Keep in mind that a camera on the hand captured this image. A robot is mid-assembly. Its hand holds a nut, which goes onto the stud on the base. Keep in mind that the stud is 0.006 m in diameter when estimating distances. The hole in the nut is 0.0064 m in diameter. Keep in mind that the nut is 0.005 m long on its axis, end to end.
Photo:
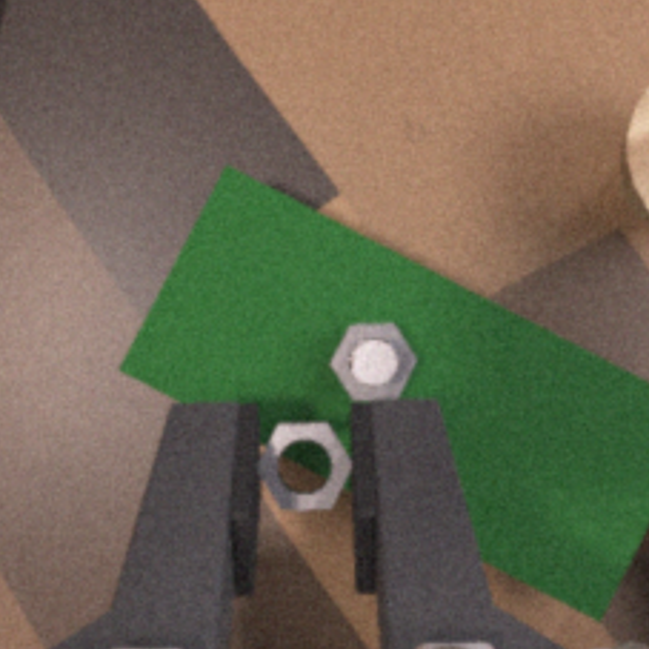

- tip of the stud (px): [374, 362]
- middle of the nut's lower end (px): [305, 464]
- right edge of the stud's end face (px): [398, 362]
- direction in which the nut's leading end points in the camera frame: [0.00, 0.11, 0.99]
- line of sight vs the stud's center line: 1 degree
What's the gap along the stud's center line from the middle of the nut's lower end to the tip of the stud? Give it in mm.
Unclear from nearly end-on: about 0 to 8 mm. A side view would help.
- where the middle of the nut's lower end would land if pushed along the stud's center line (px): [307, 460]
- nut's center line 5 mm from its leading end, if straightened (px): [303, 468]
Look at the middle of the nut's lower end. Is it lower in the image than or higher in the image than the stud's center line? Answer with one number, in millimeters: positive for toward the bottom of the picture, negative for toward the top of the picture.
+11.9
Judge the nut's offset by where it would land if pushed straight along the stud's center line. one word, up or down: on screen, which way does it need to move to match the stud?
up
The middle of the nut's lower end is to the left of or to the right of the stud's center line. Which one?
left
